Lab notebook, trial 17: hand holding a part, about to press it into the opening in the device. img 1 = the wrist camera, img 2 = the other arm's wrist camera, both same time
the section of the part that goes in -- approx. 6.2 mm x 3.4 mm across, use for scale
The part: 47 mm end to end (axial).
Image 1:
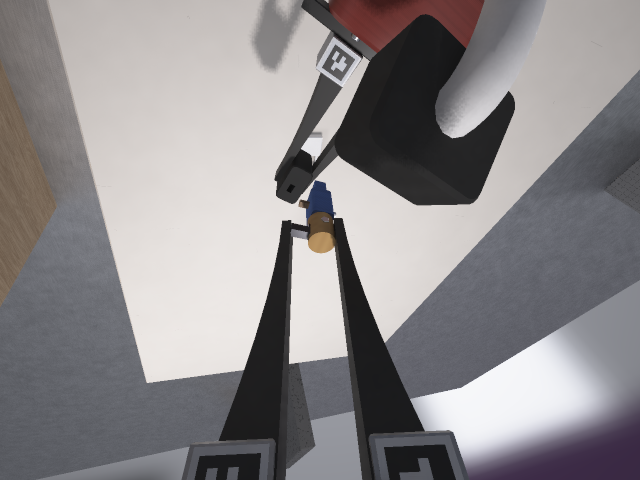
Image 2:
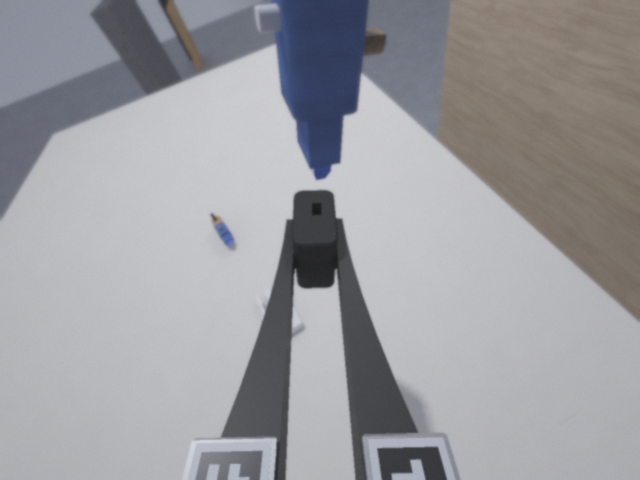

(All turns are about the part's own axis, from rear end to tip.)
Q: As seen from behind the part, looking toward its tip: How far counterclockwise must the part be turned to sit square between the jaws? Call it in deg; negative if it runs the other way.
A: 19
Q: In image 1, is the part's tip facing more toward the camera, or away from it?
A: Away
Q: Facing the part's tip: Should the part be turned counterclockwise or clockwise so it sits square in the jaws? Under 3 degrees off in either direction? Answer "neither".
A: Clockwise
